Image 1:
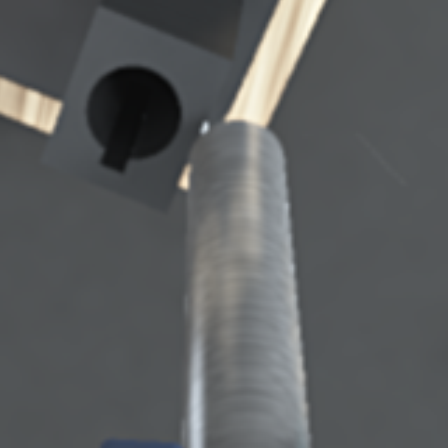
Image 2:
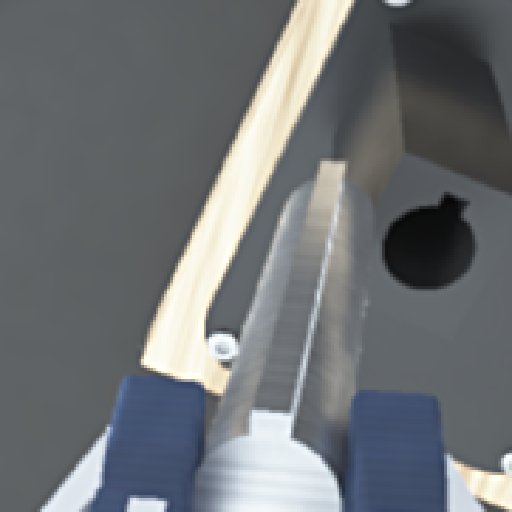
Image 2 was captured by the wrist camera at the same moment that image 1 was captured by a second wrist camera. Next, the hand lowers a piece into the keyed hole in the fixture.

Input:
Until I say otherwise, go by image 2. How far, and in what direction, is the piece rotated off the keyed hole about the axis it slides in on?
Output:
21 degrees counterclockwise
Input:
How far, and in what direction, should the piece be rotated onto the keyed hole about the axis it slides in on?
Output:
21 degrees clockwise
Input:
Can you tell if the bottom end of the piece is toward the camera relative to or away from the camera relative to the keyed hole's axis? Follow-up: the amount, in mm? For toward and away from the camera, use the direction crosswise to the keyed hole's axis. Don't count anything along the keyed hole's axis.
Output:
toward, 6.8 mm
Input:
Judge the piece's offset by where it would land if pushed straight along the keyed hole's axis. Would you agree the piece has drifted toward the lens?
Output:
Yes
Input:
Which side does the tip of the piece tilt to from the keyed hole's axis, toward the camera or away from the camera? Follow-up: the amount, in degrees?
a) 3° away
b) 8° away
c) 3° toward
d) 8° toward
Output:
b
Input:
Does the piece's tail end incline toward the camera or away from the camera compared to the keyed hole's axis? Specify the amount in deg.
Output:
toward, 8°
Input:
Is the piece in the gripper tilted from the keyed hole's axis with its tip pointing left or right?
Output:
right
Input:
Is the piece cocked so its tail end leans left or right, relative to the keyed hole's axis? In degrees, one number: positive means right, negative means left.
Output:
-3
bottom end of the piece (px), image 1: (235, 163)
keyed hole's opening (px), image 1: (133, 113)
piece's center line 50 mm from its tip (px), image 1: (243, 390)
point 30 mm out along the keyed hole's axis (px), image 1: (104, 194)
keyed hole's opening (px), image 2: (428, 248)
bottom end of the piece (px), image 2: (328, 221)
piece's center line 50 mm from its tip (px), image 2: (297, 359)
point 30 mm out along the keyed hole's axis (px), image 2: (442, 357)
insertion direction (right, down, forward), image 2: [0.14, -0.52, 0.85]
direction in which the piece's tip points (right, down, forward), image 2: [0.20, -0.39, 0.90]
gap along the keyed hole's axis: 3.8 mm
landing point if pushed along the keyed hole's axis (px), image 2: (329, 210)
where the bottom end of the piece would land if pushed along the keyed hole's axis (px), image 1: (237, 153)
